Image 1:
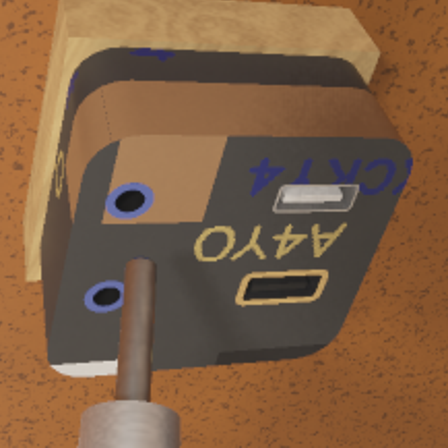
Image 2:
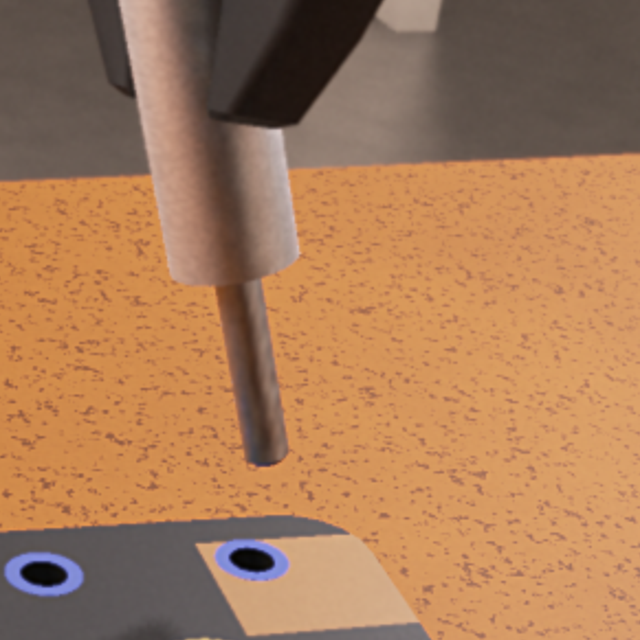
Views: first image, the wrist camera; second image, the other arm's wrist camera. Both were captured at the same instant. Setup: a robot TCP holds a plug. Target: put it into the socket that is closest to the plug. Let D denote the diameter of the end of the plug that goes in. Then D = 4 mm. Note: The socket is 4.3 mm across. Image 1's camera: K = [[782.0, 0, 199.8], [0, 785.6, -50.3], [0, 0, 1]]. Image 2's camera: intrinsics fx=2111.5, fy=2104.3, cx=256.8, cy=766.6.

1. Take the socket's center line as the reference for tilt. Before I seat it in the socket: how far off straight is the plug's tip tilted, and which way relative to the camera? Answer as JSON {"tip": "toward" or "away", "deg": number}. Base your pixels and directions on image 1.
{"tip": "toward", "deg": 10}
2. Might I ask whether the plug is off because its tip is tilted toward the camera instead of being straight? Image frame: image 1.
Yes
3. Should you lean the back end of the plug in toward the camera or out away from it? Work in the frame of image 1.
toward
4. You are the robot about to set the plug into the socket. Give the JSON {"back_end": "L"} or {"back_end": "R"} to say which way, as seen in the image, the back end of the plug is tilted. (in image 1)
{"back_end": "L"}
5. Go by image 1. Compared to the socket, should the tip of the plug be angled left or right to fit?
Left.
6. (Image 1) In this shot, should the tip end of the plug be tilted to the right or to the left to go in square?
It should be tilted to the left.
